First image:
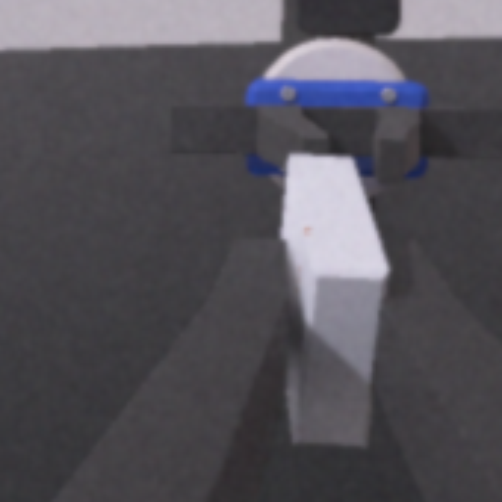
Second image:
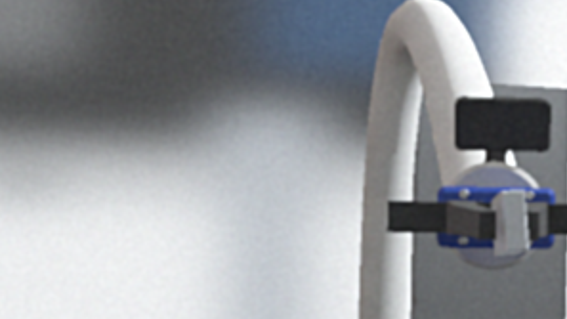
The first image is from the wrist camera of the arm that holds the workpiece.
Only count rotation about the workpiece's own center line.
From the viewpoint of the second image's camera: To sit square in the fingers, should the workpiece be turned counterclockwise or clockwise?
Clockwise

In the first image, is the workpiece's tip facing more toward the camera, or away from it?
Away
